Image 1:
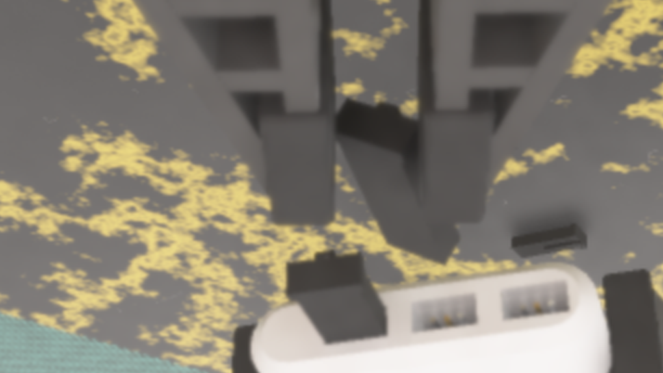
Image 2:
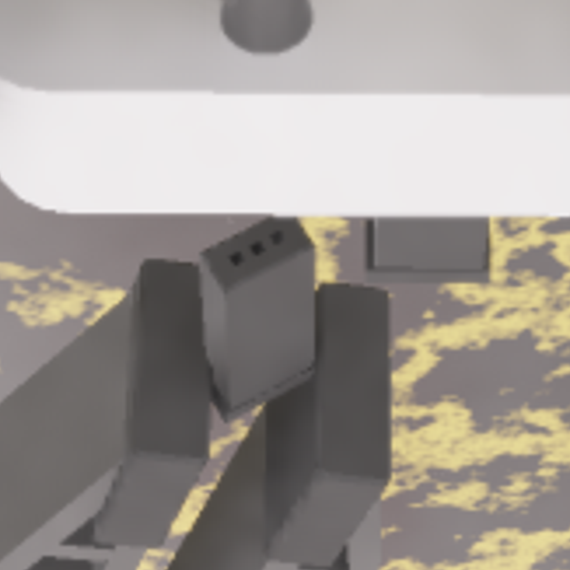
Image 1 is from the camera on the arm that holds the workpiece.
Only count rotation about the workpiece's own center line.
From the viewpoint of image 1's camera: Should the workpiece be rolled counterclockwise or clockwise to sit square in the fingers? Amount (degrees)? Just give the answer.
Counterclockwise, 31 degrees
